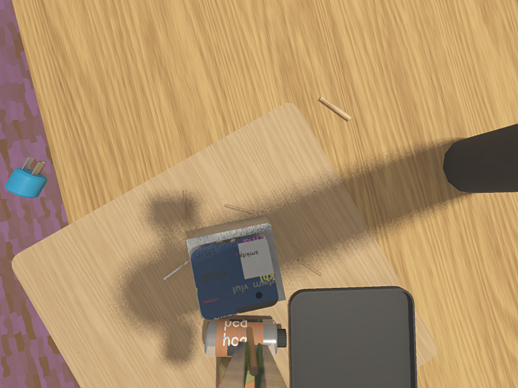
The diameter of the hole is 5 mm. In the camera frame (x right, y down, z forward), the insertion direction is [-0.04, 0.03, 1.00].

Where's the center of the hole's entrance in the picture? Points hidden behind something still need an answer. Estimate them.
[258, 295]
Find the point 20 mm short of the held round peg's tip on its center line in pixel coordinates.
[251, 349]
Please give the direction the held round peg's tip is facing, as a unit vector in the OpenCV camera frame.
[-0.10, 0.05, 0.99]
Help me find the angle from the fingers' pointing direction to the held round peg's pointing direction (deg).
4.4
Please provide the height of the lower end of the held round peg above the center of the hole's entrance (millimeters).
42
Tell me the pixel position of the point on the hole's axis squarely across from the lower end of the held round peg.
[262, 323]
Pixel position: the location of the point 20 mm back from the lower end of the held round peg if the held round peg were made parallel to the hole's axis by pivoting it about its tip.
[249, 350]
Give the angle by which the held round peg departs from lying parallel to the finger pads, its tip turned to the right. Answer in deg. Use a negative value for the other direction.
-3.6
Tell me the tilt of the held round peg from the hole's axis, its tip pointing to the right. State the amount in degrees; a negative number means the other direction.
-3.1
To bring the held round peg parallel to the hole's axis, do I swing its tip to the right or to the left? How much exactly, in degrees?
3.1 degrees right
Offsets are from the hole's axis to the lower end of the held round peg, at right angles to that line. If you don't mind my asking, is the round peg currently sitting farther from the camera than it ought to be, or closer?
farther
